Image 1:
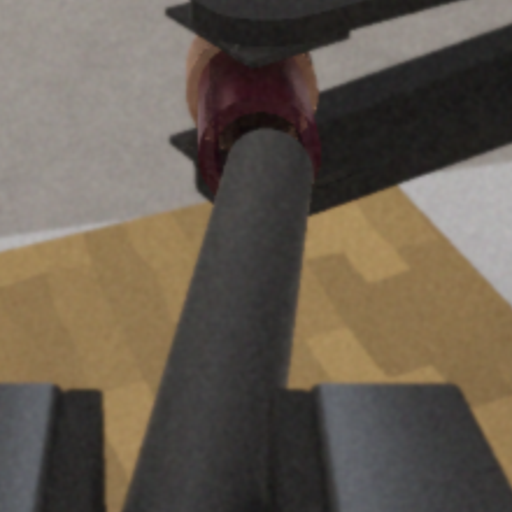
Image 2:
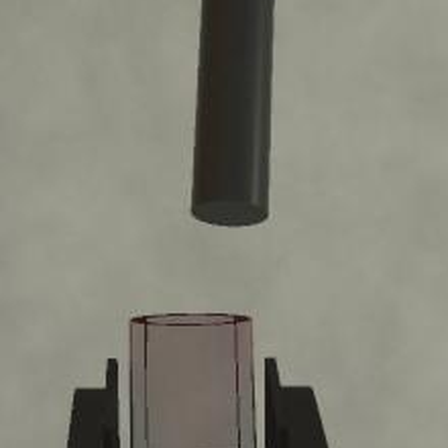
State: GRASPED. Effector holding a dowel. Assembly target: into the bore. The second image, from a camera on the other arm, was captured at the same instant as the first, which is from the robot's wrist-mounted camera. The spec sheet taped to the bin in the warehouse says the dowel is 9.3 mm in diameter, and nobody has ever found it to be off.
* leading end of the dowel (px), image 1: (269, 171)
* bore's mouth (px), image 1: (259, 155)
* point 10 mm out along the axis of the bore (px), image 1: (265, 202)
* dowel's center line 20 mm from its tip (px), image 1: (247, 274)
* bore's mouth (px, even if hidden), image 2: (190, 319)
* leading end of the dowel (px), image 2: (229, 214)
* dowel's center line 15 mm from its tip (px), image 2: (233, 99)
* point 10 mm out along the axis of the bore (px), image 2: (188, 235)
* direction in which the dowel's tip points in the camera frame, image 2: [-0.08, 0.92, -0.39]
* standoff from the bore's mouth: 12.5 mm
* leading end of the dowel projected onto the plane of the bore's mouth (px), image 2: (232, 319)
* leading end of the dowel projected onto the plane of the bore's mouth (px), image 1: (261, 115)
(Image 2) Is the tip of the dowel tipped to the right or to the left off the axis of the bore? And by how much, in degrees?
4 degrees left
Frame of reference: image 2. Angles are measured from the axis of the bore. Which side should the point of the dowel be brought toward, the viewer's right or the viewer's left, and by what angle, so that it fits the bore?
The viewer's right, 4°
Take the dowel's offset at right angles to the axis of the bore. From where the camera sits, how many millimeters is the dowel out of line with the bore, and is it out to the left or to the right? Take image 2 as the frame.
5.0 mm, to the right
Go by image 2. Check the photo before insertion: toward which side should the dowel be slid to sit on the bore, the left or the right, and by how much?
The left, 5.0 mm
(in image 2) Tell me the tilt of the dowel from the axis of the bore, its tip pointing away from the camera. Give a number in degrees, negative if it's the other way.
-10
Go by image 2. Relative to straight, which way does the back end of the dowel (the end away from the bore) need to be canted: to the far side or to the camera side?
Camera side
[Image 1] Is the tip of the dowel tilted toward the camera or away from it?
away
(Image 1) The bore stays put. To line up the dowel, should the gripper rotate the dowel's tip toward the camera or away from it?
Rotate the tip 5° toward the camera.
